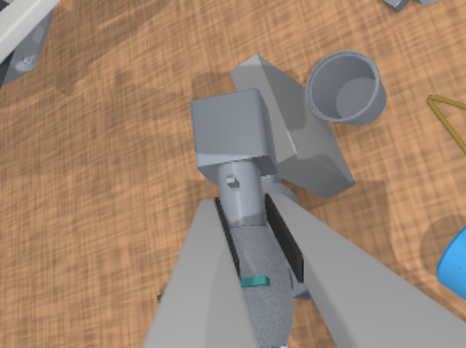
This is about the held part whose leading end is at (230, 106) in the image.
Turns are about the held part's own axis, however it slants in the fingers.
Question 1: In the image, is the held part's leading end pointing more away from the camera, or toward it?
Away
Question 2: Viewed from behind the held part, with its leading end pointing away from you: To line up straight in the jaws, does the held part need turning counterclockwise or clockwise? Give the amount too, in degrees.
Clockwise, 18°
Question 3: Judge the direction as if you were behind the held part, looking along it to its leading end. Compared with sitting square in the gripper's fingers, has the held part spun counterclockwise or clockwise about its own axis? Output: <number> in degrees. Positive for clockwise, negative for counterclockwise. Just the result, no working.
-18
